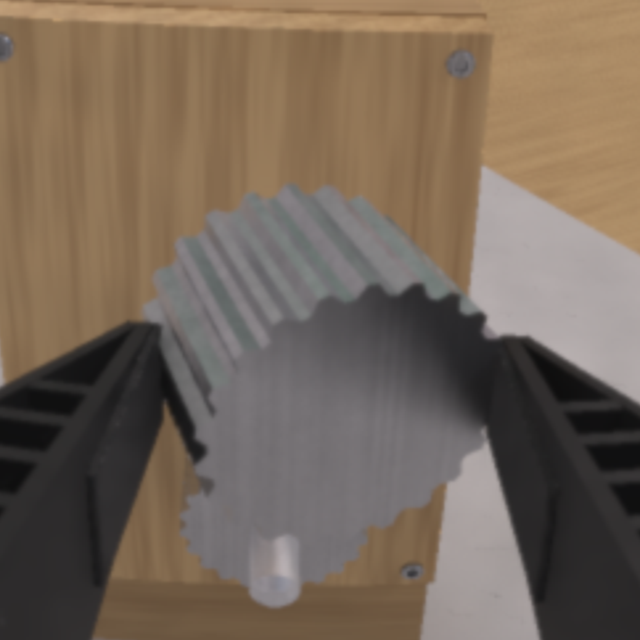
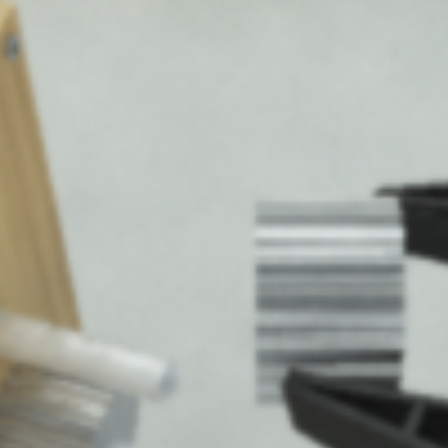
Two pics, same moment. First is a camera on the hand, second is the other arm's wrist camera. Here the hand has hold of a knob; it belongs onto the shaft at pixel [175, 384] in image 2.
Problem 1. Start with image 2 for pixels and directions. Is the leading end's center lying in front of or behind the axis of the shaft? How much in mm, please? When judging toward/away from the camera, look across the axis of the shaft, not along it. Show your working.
Image 2: leading end at (256,302), shaft at (175,384)
Image 1: leading end at (282,311), shaft at (275,433)
Let g be the gap along the axis, d the offset away from image 2's camera, and s the offset downward in image 2
s ≈ -18.2 mm
In image 2 it looks 9.1 mm out along the axis: 0.97 g + 0.24 d + 0.01 s = 9.1
In image 1 it looks 0.8 mm across the axis (right is positive): 0.52 d - 0.85 s = 0.8
Solving: g = 16.5 mm, d = -28.2 mm
Answer: 28.2 mm in front
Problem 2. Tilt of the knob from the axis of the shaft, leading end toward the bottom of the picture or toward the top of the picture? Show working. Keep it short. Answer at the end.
Leading end at (256,302)
20 mm back along its center line: (374,301)
If it were straight, that would be at (369,334)
The difference has a component of 33.3 px toward the top of the picture
At about 5.94 px/mm, that's 33.3 / 5.94 = 5.6 mm
Its back end leans asin(5.6 / 20) = 16° that way, so its leading end points toward the bottom of the picture
Answer: down
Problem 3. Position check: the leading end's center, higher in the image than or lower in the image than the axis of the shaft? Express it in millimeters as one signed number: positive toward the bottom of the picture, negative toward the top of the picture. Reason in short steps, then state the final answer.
Leading end at (256,302), shaft at (175,384)
Gap along the axis ≈ 16.6 mm
Pushed straight on, it lands at (165,276)
Its miss has a component of 100.1 px toward the top of the picture
Scale that way ≈ 5.49 px/mm
Offset = 100.1 / 5.49 = 18.2 mm
Answer: -18.2
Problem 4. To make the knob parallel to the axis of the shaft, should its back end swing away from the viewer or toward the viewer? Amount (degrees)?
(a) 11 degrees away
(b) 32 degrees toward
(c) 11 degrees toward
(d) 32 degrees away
c
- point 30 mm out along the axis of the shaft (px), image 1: (275,574)
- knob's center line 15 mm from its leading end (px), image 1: (328,379)
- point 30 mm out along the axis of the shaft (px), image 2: (324,428)
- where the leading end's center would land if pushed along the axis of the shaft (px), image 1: (282,246)
